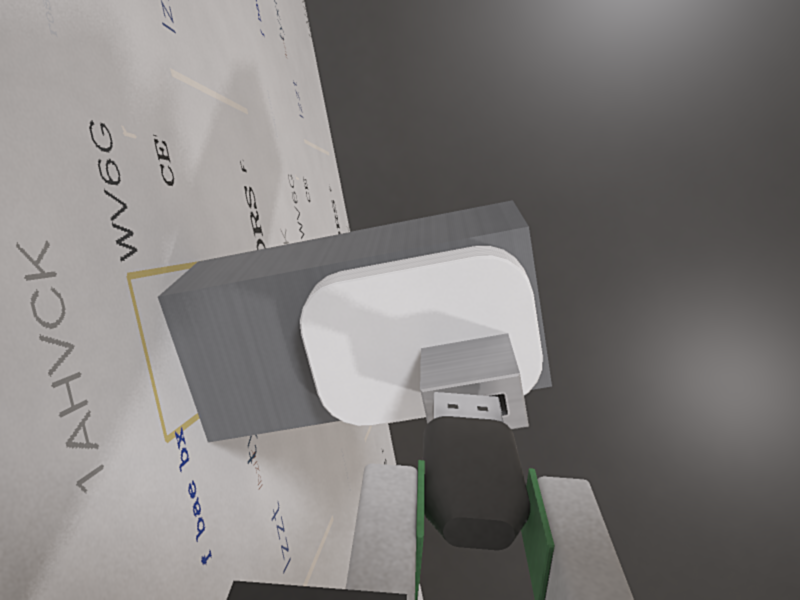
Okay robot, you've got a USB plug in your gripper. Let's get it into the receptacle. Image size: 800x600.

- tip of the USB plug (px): (465, 404)
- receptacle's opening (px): (474, 409)
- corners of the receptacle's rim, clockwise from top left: (441, 403), (504, 393), (508, 414), (445, 424)
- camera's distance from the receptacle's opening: 13.1 cm
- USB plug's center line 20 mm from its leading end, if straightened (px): (471, 466)
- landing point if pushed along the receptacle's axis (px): (464, 395)
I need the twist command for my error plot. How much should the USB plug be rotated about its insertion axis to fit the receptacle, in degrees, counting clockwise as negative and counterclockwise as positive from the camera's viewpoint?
15°
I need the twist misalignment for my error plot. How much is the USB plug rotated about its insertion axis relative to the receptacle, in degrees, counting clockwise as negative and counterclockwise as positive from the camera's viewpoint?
-15°
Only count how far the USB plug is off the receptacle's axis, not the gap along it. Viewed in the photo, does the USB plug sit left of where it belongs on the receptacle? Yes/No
Yes
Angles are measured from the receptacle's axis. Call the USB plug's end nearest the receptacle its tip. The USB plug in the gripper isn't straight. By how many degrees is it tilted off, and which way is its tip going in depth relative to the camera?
3°, tip away from the camera
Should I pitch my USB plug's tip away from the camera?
No.
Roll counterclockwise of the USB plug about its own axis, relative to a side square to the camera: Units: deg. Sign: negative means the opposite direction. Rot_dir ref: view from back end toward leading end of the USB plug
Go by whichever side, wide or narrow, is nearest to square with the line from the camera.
-11
